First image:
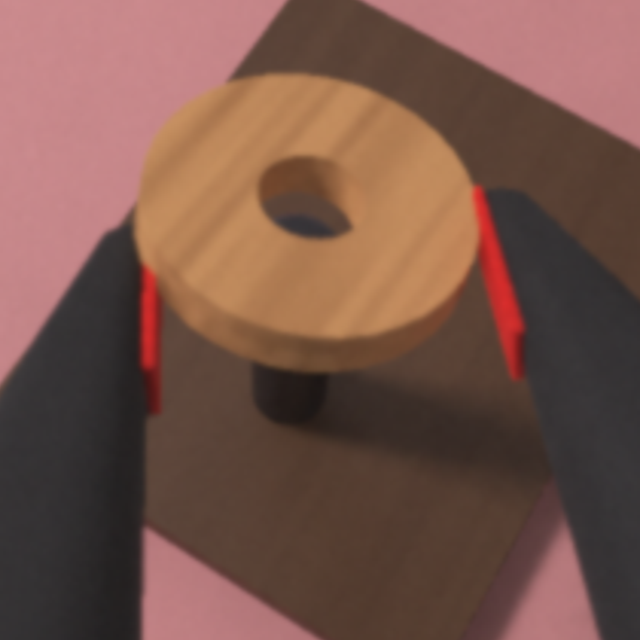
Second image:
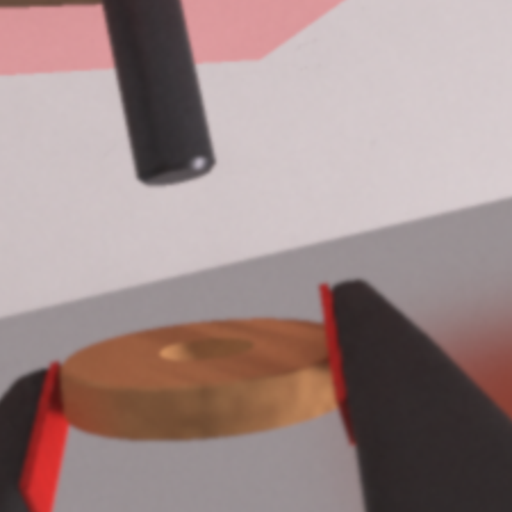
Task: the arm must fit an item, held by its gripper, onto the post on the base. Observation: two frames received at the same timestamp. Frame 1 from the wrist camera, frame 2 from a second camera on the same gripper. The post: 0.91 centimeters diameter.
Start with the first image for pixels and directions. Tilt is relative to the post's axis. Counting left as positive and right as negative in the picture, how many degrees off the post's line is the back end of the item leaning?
-7°
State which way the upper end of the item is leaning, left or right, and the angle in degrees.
Right, 7 degrees
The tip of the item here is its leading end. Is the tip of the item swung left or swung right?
It's swung left.
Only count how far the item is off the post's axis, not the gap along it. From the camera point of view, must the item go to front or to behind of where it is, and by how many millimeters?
To behind, 7.1 mm
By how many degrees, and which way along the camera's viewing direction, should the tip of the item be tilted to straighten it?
15° away from the camera
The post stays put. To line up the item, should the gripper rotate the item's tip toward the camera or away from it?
Rotate the tip 15° away from the camera.
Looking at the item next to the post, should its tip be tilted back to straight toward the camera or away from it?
Its tip should be tilted back away from the camera.
